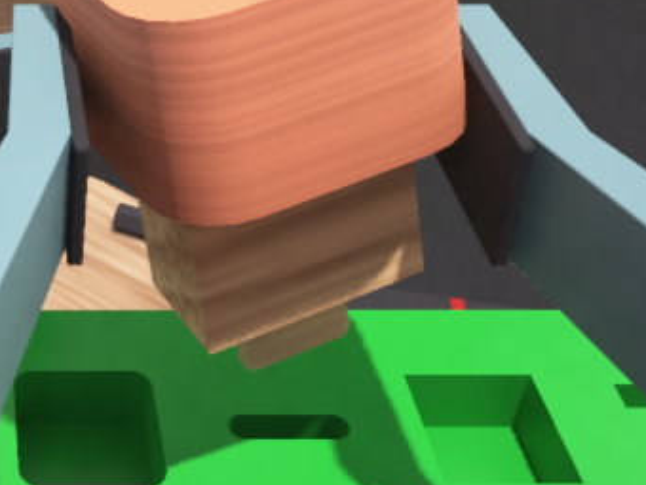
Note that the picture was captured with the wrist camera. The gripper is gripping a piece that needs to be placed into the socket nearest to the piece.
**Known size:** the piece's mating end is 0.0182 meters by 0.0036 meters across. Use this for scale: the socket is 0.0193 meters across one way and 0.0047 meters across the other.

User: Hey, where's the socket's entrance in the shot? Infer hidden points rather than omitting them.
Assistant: (288, 426)

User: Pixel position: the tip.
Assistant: (295, 346)

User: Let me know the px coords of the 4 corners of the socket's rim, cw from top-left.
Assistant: (226, 414), (344, 414), (352, 439), (231, 438)

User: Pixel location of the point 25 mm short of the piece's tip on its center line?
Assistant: (275, 205)

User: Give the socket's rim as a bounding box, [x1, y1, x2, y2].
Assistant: [226, 414, 352, 439]

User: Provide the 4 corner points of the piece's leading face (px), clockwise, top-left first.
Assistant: (239, 359), (337, 320), (350, 332), (251, 372)

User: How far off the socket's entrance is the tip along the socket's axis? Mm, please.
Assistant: 19.6 mm

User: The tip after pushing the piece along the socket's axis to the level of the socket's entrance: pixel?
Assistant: (280, 436)

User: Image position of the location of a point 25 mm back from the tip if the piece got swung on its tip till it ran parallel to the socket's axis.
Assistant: (315, 218)

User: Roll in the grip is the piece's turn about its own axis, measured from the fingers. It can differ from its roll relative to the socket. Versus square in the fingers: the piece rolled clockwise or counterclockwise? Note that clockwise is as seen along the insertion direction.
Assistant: counterclockwise

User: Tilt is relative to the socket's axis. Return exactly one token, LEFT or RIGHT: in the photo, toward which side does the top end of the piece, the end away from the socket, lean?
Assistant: LEFT

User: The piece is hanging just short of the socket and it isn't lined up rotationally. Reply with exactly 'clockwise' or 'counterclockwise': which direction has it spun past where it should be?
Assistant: counterclockwise

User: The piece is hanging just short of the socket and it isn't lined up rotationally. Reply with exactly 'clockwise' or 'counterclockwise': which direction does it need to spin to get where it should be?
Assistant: clockwise

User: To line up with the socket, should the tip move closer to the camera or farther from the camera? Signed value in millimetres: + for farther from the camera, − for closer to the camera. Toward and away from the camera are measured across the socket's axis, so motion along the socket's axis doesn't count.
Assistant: +2.4

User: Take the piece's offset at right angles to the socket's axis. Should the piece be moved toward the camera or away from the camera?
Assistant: away from the camera

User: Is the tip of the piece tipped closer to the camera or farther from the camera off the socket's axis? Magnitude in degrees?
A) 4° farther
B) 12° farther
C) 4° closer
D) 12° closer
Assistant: C
